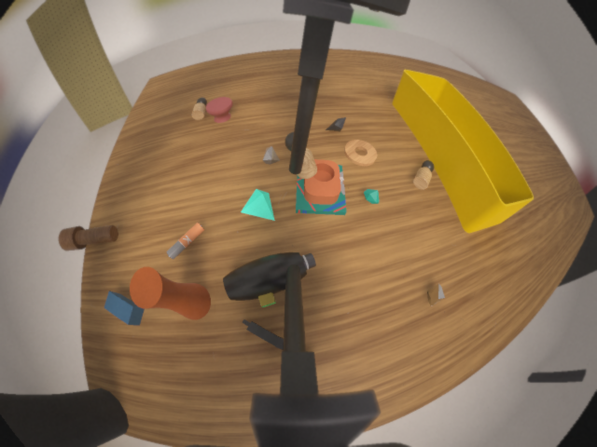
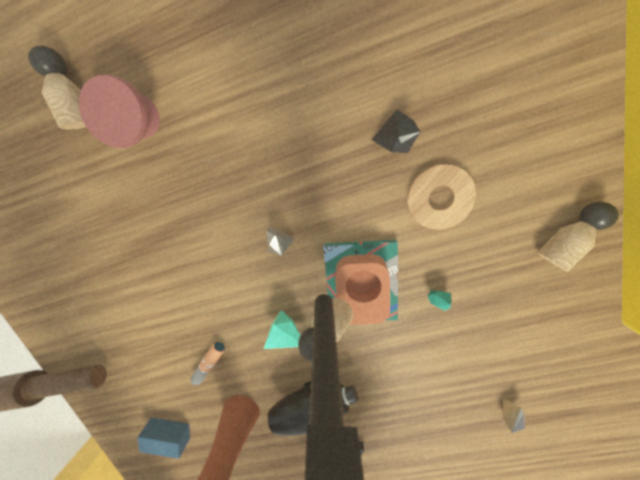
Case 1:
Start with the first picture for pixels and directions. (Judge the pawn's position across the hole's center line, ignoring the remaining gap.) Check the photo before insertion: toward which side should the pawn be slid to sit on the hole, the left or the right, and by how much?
The right, 15.0 mm
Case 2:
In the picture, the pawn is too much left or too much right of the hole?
Too much left
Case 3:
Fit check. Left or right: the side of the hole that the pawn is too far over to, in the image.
Left
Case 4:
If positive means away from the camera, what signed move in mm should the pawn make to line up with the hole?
+12.4 mm
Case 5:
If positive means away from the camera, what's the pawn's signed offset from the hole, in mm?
-12.4 mm
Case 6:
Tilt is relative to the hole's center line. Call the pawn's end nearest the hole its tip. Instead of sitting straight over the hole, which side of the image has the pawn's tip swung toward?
Right
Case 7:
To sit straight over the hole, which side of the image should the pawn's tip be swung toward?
Left
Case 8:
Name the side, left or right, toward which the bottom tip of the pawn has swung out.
right
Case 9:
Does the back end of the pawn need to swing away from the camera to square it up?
No
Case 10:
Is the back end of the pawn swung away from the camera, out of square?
Yes
